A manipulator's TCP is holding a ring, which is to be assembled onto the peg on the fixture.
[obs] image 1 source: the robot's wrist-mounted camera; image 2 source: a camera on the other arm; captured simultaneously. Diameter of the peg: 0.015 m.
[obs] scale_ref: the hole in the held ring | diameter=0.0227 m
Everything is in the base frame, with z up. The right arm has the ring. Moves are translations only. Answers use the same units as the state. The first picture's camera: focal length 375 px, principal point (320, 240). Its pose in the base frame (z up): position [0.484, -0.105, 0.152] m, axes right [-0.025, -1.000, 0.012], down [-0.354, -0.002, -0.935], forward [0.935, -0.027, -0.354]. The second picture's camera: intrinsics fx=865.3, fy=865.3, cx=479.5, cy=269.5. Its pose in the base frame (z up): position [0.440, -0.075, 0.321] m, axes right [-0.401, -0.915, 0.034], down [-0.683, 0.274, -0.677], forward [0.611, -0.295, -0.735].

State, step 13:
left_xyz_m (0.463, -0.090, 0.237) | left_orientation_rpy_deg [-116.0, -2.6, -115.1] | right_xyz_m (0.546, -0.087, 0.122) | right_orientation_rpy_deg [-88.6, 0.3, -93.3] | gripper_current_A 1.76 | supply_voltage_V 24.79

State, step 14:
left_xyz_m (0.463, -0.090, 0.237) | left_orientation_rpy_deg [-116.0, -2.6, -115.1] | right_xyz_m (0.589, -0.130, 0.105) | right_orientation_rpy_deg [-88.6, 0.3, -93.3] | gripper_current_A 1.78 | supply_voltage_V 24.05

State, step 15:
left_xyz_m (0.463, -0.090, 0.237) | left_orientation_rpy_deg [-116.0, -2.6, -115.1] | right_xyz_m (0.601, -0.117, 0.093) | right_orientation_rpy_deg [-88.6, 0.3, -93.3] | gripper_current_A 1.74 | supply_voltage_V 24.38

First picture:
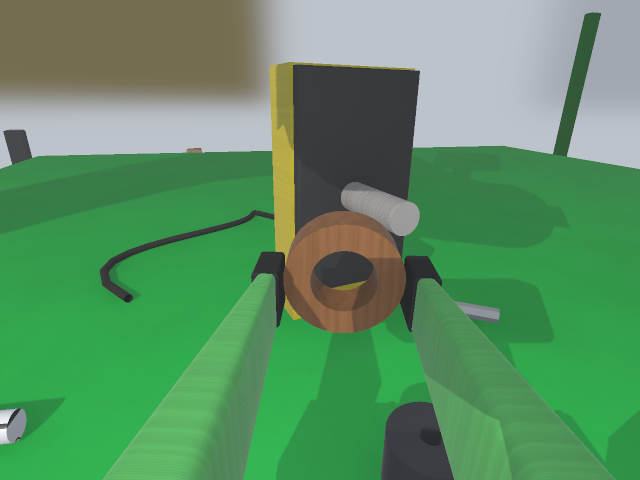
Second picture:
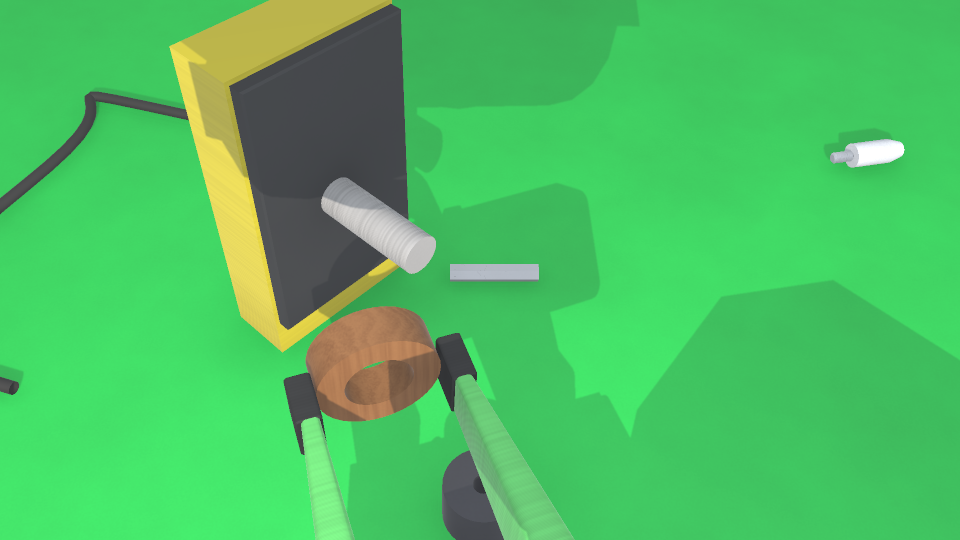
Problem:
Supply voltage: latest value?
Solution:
24.38 V
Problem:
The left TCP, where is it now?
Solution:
(0.463, -0.090, 0.237)
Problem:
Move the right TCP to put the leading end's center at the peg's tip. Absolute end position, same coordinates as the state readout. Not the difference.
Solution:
(0.625, -0.145, 0.102)
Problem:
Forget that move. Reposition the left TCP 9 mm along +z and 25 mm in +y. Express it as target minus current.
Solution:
(0.000, 0.025, 0.009)
